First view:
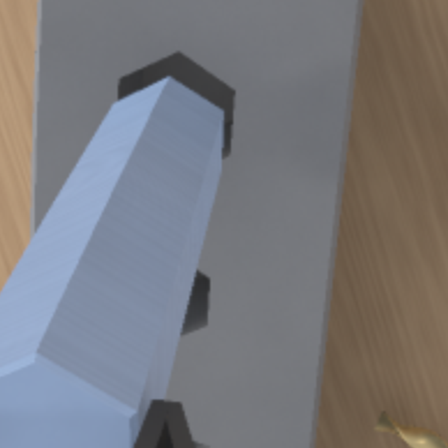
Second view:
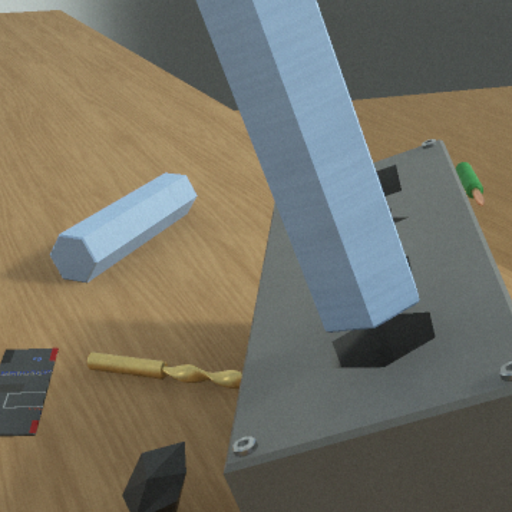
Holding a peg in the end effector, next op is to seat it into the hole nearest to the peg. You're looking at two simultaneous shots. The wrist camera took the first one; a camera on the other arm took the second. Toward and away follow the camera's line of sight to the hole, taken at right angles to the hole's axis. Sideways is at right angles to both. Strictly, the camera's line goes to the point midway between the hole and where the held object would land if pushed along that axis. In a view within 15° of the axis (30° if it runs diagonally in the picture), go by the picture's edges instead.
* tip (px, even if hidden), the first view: (168, 136)
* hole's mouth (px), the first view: (174, 117)
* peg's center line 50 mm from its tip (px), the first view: (129, 229)
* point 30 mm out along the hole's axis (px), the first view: (152, 157)
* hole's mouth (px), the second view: (381, 339)
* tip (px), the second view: (371, 308)
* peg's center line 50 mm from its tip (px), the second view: (301, 118)
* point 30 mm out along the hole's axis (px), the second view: (342, 231)
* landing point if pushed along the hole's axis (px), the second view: (381, 335)
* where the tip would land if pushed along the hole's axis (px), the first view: (173, 126)

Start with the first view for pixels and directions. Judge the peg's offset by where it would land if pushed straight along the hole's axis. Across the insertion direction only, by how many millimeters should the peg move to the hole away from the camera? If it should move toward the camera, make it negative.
-2.0 mm

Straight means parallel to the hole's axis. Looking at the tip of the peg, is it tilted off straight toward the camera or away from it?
Toward

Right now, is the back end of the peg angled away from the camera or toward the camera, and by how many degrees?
Away from the camera, 2 degrees

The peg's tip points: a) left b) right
a

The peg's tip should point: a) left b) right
b

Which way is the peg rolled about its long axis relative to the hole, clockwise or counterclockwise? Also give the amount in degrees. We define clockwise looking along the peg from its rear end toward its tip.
counterclockwise, 2 degrees
